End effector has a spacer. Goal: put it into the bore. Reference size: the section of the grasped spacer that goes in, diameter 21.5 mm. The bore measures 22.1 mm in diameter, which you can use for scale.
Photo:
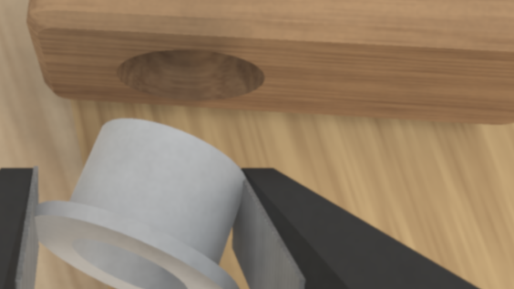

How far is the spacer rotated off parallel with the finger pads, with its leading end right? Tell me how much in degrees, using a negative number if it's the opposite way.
23
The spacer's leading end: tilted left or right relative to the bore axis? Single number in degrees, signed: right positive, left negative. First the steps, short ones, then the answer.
Leading end at [171, 159]
10 mm back along its center line: [146, 224]
If it were straight, that would be at [168, 231]
The difference has a component of 22.6 px left
At about 7.47 px/mm, that's 22.6 / 7.47 = 3.0 mm
Its rear end leans asin(3.0 / 10) = 17° that way, so its leading end points right
Answer: 17
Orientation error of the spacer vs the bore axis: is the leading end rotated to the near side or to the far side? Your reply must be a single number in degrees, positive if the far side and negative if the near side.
8
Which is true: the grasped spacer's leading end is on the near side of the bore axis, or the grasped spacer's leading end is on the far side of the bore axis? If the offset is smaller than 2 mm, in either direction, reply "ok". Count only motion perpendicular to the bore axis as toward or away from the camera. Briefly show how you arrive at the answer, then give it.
Leading end at [171, 159], bore at [189, 77]
Gap along the axis ≈ 14.2 mm
Pushed straight in, it lands at [176, 64]
Its miss has a component of 12.0 px to the near side
Scale that way ≈ 2.36 px/mm
Offset = 12.0 / 2.36 = 5.1 mm
Answer: Near side
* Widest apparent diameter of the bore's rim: 148 px
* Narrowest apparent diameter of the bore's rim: 50 px
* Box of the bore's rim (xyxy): [117, 49, 264, 100]
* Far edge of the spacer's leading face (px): [168, 186]
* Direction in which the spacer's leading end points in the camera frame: [0.39, -0.81, 0.43]
